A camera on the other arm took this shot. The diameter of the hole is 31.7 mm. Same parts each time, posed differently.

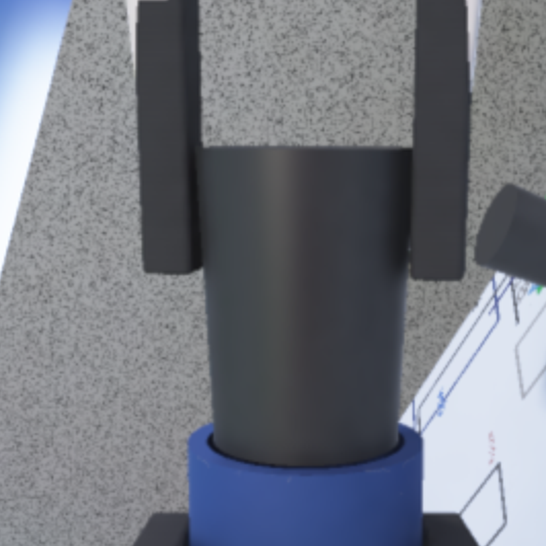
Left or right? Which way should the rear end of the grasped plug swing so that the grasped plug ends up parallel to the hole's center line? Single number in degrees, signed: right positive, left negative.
0

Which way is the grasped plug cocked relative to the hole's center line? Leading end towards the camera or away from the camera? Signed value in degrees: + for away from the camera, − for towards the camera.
0
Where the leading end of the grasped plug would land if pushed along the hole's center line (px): (305, 439)

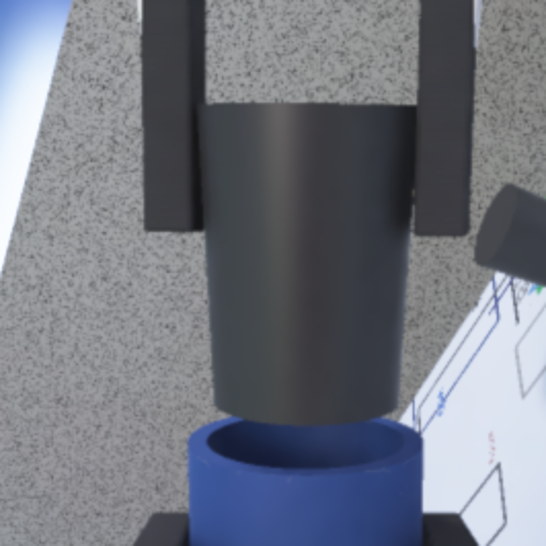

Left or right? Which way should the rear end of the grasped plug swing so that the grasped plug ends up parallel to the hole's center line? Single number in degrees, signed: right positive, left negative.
0

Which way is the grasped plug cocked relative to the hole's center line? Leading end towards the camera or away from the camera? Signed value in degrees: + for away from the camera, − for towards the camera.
0
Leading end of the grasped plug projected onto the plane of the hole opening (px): (306, 438)
